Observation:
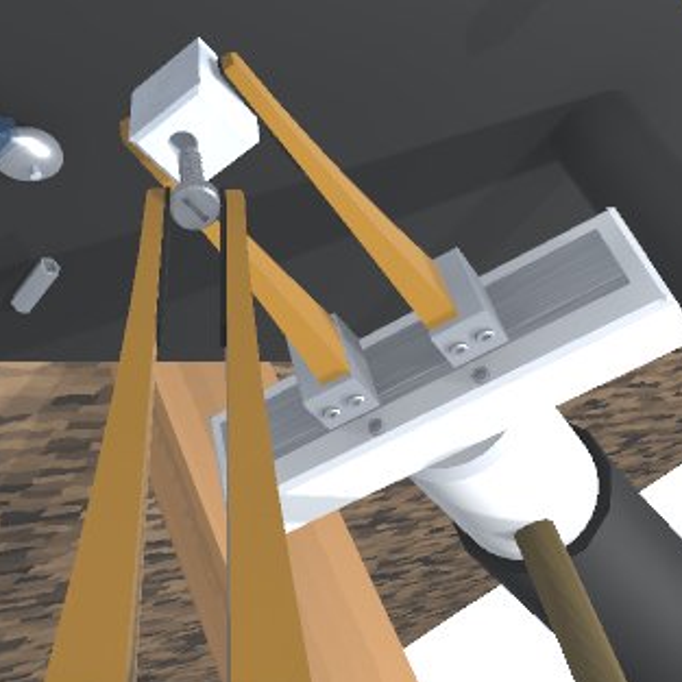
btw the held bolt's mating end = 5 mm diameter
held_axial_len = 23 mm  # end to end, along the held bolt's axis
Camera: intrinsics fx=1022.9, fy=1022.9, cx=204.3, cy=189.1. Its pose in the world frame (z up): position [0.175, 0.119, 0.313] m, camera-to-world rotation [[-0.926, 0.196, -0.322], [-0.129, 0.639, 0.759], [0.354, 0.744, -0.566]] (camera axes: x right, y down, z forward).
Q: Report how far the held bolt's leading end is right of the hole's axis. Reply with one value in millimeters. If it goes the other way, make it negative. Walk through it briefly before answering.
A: Tip at (189, 157), hole at (181, 145)
Gap along the axis ≈ 11.3 mm
Pushed straight in, it lands at (189, 129)
Its miss has a component of 7.4 px right
Scale that way ≈ 4.62 px/mm
Offset = 7.4 / 4.62 = 1.6 mm
Final answer: 1.6
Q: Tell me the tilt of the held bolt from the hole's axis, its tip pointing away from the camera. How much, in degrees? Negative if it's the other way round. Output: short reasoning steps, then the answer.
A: Tip at (189, 157)
20 mm back along its center line: (194, 202)
If it were straight, that would be at (190, 211)
The difference has a component of 8.4 px towards the camera
At about 4.37 px/mm, that's 8.4 / 4.37 = 1.9 mm
Its back end leans asin(1.9 / 20) = 5° that way, so its tip points away from the camera
Final answer: 5
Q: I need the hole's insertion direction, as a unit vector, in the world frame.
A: [-0.36, 0.29, -0.89]
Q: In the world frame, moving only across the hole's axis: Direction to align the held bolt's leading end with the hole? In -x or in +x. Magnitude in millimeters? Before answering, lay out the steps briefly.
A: Move right ≈ -1.6 mm, along [-0.93, -0.12, 0.34]
Move away from the camera ≈ 3.9 mm, along [-0.01, 0.95, 0.31]
x: -1.6 × -0.93 + 3.9 × -0.01 = 1.4 mm
Final answer: 1.4 mm +x
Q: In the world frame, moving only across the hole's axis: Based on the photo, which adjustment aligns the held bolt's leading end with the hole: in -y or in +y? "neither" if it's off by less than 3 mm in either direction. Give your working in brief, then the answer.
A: Move right ≈ -1.6 mm, along [-0.93, -0.12, 0.34]
Move away from the camera ≈ 3.9 mm, along [-0.01, 0.95, 0.31]
y: -1.6 × -0.12 + 3.9 × 0.95 = 3.9 mm
Final answer: +y
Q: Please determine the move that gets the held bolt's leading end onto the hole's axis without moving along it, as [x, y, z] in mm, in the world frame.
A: [1.5, 3.9, 0.7]
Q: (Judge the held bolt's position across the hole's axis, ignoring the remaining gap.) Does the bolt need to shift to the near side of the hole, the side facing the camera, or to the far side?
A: far
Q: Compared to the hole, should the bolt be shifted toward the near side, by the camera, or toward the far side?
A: Toward the far side, 3.9 mm.
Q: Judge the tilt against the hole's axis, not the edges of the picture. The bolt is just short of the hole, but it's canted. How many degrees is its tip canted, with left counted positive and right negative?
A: +3°
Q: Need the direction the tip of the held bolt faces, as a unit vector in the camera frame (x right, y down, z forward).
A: [-0.06, -0.46, 0.88]
